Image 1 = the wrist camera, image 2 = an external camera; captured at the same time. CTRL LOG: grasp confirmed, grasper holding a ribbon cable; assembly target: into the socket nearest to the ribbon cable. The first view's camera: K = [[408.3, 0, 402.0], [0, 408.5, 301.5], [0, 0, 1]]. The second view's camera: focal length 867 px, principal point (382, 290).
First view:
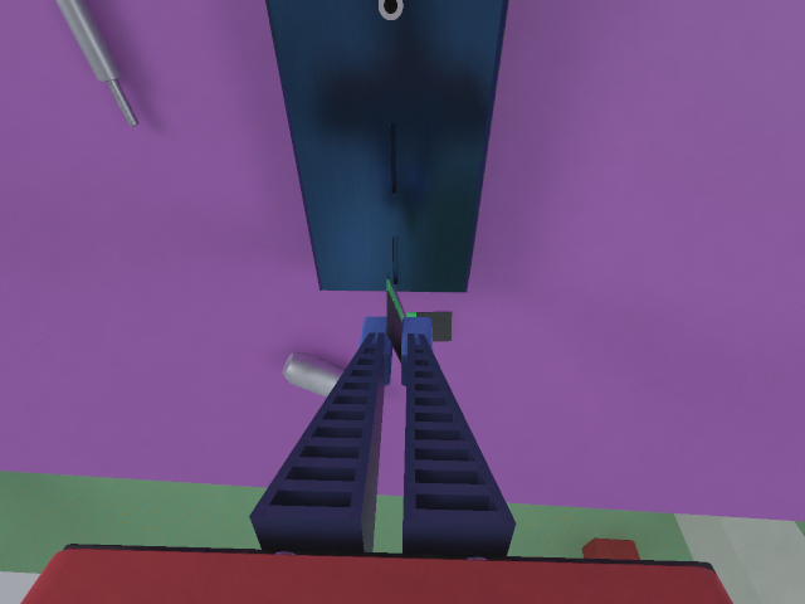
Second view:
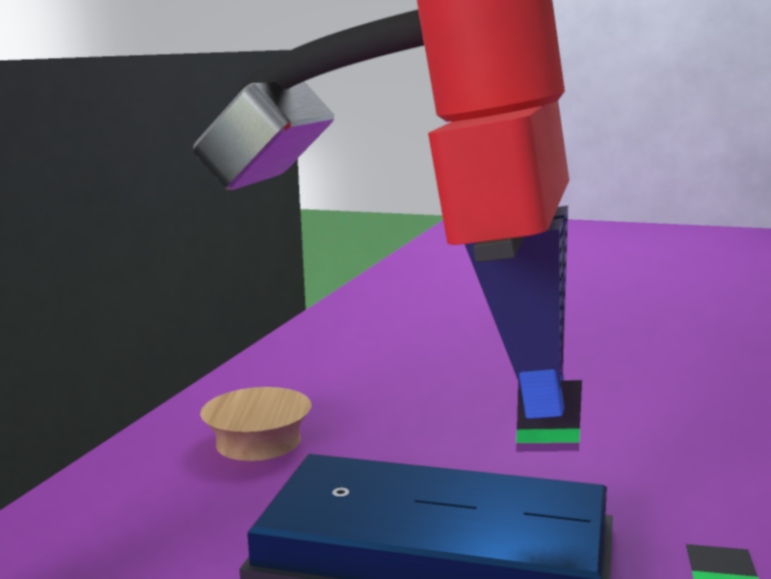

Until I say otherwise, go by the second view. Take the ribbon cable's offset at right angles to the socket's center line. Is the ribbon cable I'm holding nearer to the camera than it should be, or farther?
It's farther than it should be.
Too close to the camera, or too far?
Too far.
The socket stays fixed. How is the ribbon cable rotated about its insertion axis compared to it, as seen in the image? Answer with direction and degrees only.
counterclockwise 16 degrees
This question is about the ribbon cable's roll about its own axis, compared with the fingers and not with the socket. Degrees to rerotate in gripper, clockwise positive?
+16°
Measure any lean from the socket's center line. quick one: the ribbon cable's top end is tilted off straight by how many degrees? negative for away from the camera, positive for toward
-3°
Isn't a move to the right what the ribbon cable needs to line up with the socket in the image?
Yes
